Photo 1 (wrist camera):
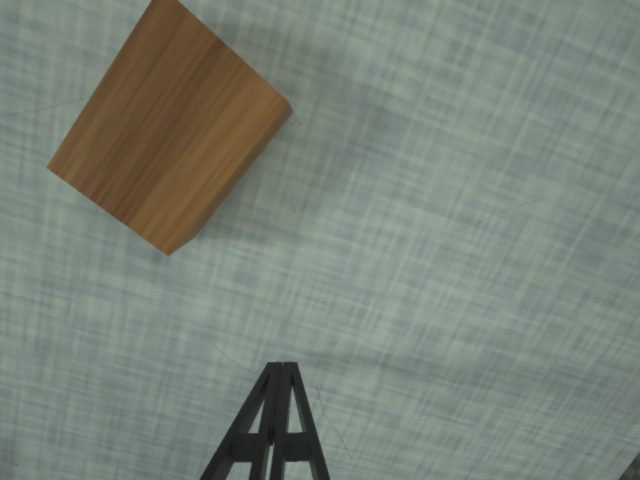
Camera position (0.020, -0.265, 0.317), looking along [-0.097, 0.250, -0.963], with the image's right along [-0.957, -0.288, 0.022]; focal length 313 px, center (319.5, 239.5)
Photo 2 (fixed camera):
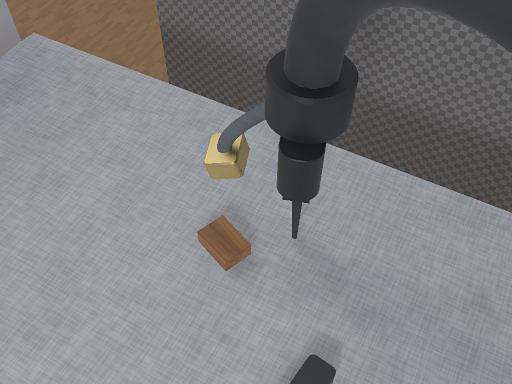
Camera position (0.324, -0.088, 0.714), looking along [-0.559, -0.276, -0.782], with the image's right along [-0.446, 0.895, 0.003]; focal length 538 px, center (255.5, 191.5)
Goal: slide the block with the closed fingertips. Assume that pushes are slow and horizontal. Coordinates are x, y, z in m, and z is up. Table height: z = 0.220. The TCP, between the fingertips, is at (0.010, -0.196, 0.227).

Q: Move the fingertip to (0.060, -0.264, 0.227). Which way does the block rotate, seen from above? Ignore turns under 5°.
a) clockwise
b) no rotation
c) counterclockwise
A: a
